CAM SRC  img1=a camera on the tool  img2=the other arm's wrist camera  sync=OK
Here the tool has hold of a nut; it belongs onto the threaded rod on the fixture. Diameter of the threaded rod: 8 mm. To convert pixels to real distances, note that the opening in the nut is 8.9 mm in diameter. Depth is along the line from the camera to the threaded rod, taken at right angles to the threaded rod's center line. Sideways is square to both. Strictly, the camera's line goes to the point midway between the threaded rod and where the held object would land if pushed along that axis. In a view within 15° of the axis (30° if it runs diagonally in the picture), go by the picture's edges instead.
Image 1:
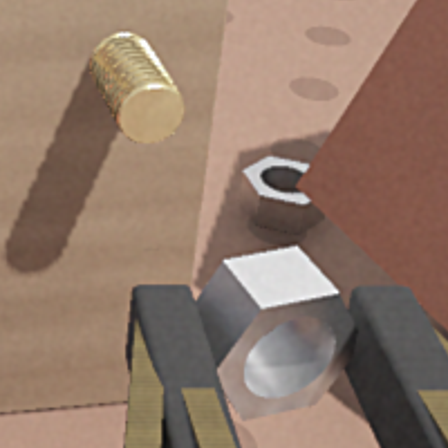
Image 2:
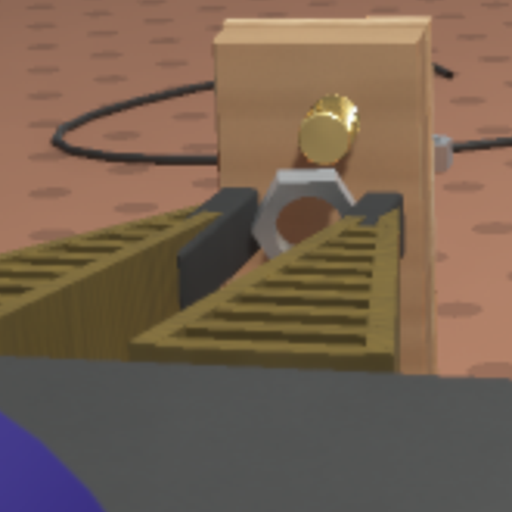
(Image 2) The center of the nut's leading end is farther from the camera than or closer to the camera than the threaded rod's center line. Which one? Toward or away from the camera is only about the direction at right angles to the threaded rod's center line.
Farther

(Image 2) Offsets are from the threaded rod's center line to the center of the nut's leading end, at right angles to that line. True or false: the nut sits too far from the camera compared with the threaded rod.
True

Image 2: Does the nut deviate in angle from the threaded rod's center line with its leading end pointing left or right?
Left

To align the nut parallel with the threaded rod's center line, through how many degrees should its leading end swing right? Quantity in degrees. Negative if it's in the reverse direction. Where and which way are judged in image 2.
+7.8

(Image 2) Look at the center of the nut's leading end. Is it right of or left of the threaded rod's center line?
Right
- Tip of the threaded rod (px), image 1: (151, 115)
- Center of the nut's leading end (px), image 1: (249, 307)
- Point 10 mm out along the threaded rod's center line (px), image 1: (180, 165)
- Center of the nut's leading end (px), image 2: (307, 216)
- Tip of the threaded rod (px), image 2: (323, 139)
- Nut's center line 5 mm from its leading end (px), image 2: (308, 226)
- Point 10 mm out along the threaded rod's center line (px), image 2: (314, 155)
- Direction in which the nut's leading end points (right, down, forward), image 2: [-0.11, -0.22, 0.97]
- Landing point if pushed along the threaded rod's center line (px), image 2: (332, 167)
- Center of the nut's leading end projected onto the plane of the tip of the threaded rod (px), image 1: (158, 146)

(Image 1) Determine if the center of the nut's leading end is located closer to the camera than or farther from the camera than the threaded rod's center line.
Farther

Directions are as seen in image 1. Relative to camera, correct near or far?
Near

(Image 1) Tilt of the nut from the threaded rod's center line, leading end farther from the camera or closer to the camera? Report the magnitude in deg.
4.7° closer

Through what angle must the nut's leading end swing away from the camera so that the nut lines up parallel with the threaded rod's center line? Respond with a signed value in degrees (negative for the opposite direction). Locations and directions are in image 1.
+4.7
